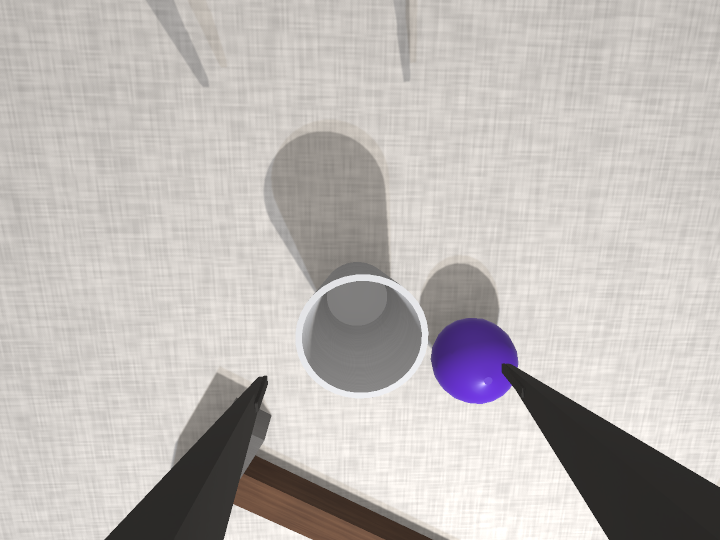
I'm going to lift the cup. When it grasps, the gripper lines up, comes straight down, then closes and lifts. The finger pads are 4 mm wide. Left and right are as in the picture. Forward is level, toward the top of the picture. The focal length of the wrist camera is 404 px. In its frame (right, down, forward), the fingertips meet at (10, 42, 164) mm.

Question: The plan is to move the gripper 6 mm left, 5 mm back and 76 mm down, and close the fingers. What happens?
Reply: It's held firmly, and lifts cleanly.

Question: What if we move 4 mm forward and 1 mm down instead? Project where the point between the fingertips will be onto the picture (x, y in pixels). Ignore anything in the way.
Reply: (385, 363)

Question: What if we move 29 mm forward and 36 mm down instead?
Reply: (378, 281)

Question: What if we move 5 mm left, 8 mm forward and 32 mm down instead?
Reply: (368, 325)

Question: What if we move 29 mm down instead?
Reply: (379, 343)
